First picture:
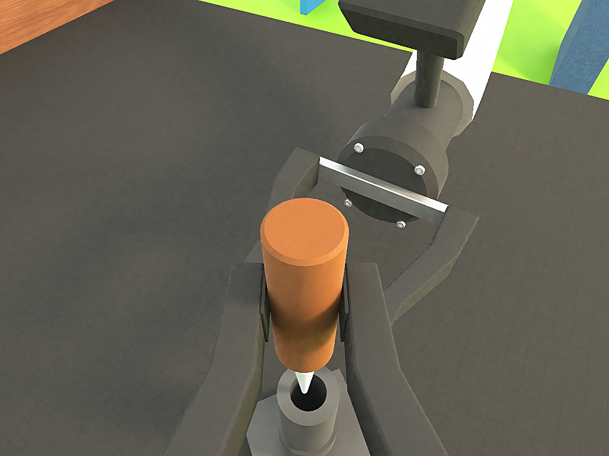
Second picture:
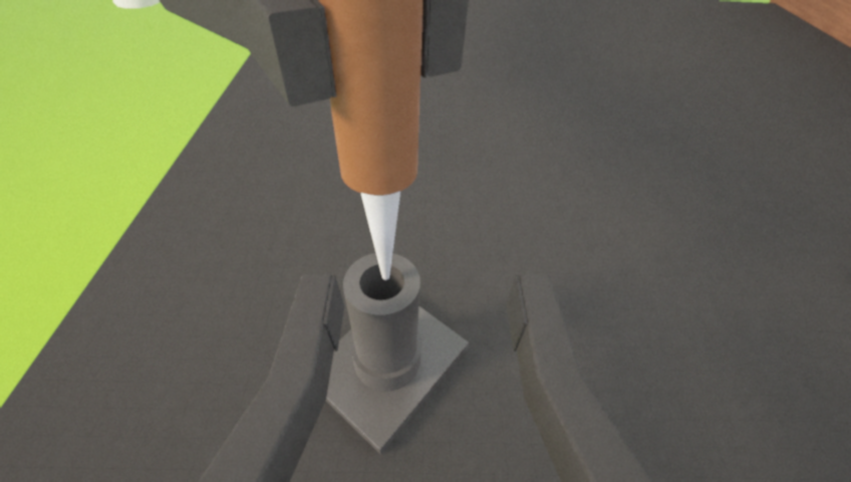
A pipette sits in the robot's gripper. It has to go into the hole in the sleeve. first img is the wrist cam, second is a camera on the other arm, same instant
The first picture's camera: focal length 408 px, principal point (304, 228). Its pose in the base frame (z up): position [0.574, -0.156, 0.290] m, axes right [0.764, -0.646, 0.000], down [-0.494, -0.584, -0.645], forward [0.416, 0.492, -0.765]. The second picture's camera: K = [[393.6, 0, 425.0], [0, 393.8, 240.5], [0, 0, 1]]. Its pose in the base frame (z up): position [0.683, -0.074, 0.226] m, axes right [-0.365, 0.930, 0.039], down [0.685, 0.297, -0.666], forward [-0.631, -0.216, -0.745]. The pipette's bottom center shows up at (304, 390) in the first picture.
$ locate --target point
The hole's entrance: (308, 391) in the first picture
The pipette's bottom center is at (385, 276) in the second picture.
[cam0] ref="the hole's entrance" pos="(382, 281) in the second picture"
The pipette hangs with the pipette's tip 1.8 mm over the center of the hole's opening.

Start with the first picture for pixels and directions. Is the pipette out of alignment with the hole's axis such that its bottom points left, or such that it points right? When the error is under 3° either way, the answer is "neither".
neither
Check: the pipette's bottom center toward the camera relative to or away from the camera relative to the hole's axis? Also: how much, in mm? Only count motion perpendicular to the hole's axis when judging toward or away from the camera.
Toward, 0.1 mm
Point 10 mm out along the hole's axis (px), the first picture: (308, 383)
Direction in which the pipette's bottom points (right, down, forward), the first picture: [0.00, 0.64, 0.76]
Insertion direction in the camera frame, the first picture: [0.00, 0.64, 0.76]
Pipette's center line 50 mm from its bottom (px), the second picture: (378, 157)
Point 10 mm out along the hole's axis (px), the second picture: (380, 263)
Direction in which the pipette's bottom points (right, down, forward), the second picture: [-0.04, 0.67, 0.75]
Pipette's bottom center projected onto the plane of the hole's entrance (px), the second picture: (386, 279)
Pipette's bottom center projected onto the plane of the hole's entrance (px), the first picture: (304, 392)
